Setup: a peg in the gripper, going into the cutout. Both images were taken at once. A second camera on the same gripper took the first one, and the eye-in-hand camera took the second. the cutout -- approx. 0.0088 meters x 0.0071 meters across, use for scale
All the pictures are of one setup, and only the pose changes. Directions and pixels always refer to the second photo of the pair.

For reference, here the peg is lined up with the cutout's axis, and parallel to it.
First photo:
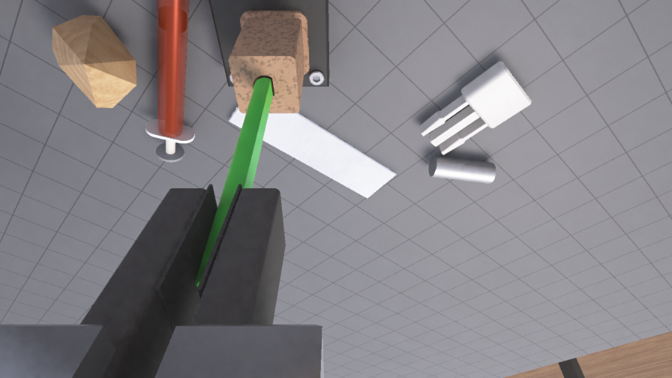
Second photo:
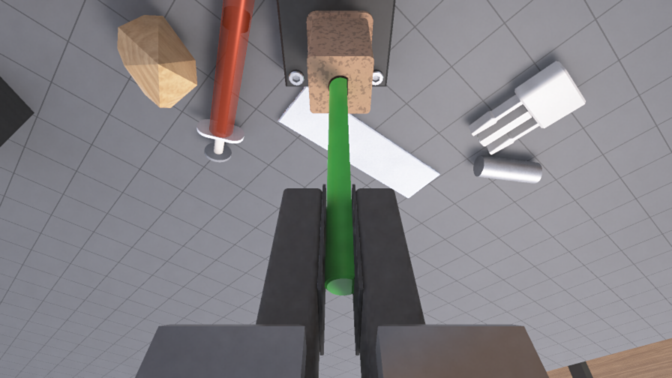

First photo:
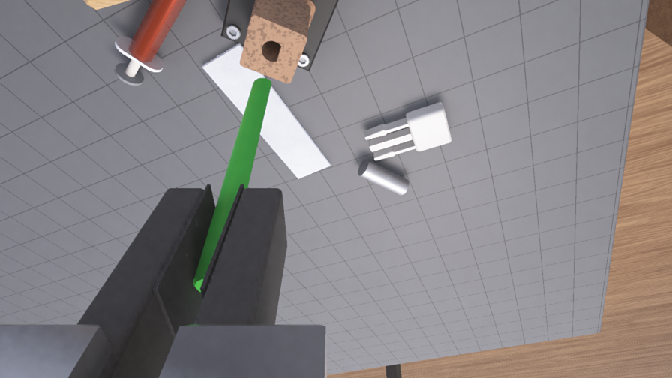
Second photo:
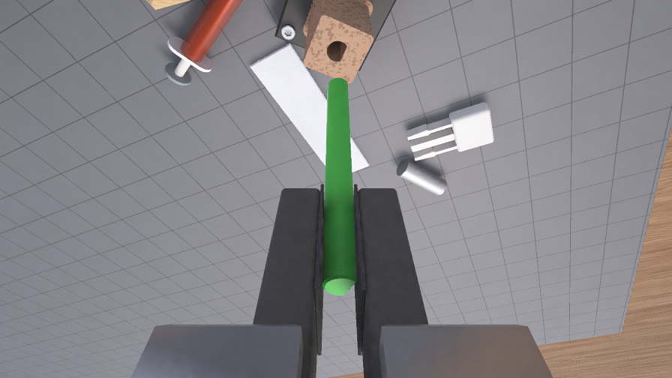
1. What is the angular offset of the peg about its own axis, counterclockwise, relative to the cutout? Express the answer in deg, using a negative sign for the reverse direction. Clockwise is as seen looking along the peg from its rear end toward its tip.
0

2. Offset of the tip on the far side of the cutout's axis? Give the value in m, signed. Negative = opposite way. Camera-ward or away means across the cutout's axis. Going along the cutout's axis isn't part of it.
0.0001

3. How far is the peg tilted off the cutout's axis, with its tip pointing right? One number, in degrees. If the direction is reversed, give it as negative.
0

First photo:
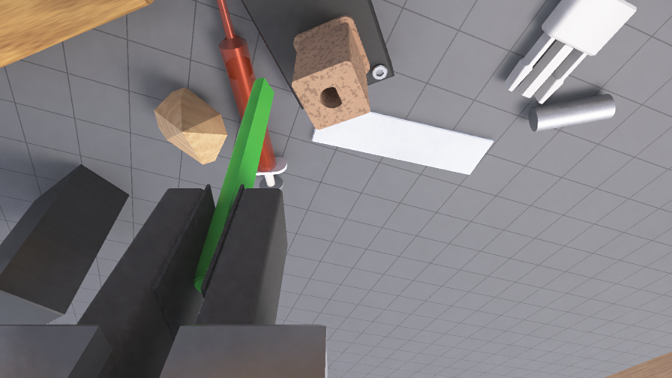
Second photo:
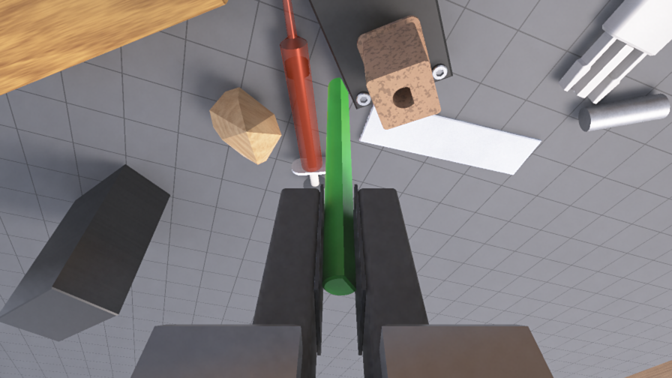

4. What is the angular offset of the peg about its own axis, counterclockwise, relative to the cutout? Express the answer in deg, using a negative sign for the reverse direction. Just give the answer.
3

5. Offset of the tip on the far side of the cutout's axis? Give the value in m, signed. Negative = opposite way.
-0.0088

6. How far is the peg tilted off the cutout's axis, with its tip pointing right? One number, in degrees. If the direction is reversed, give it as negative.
0

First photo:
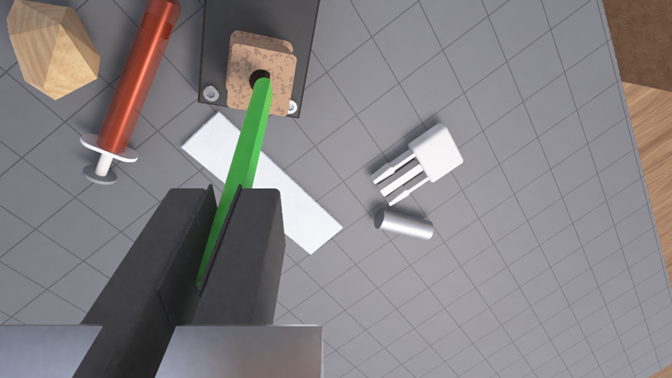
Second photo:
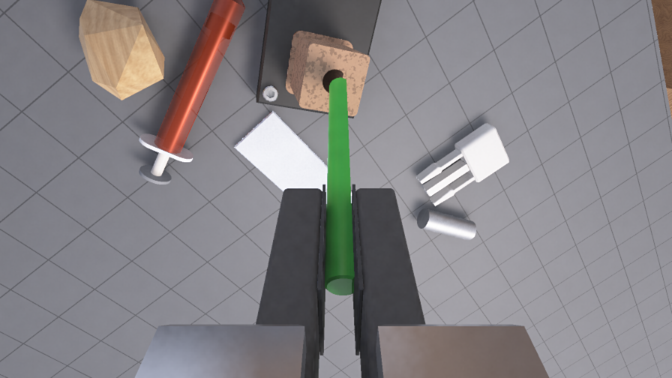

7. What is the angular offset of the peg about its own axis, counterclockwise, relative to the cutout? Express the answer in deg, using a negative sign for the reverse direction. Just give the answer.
15

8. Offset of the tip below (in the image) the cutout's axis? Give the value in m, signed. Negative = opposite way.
0.0011

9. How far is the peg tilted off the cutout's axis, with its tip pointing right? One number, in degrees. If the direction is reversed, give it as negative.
11

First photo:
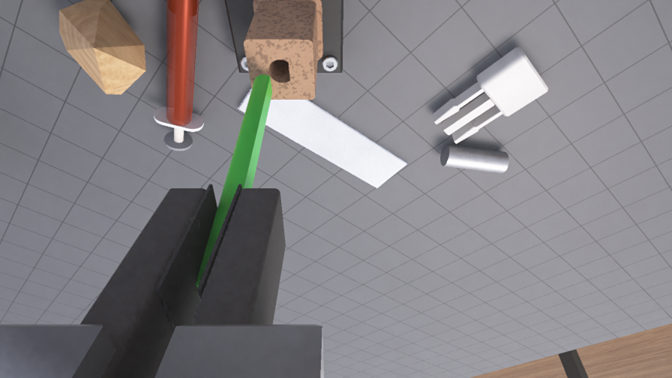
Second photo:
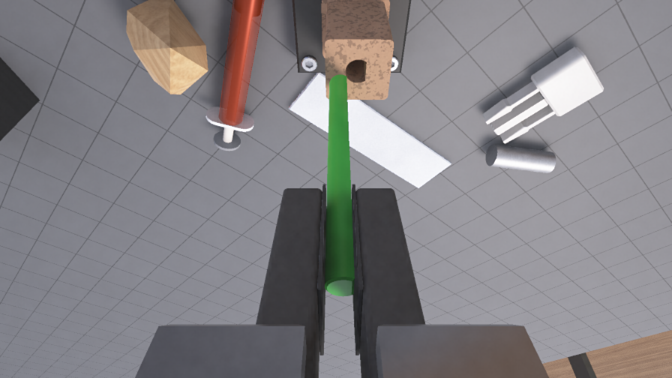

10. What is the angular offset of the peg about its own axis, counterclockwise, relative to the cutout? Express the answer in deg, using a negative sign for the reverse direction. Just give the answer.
0

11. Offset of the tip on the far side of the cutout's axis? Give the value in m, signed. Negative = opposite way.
0.0039

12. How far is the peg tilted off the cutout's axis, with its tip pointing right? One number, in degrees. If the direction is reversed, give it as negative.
0

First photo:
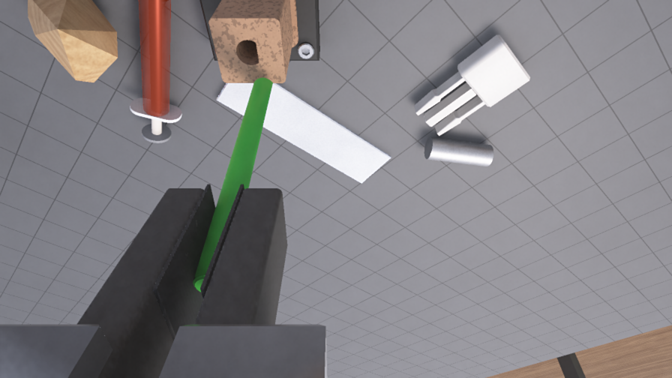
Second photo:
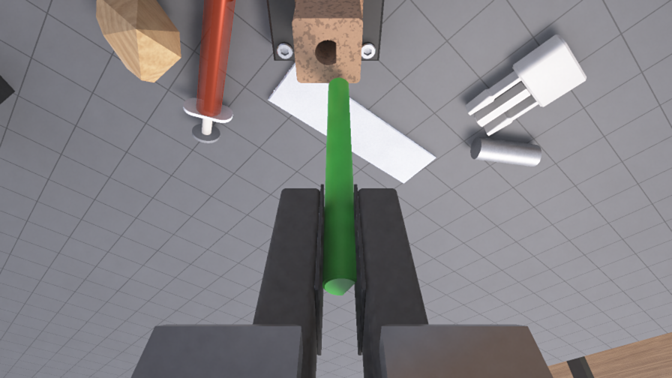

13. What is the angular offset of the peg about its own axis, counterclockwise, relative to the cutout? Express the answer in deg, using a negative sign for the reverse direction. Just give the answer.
-26

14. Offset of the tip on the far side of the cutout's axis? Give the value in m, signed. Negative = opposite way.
0.0115

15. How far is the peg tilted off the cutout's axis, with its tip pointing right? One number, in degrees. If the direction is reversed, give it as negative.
0
